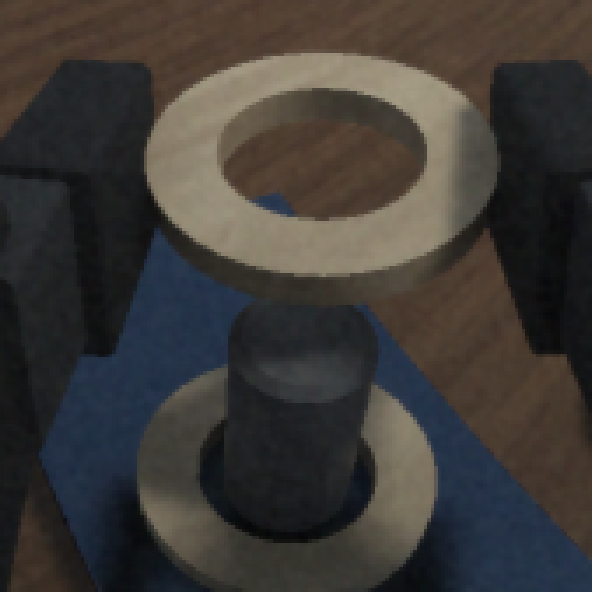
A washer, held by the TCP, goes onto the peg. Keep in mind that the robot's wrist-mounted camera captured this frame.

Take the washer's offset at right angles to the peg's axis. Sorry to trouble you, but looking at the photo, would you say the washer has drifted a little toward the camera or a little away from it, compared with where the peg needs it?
away
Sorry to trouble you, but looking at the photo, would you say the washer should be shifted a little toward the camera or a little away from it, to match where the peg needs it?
toward
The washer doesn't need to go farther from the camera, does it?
No, it doesn't.
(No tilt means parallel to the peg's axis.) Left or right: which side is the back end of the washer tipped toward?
Left
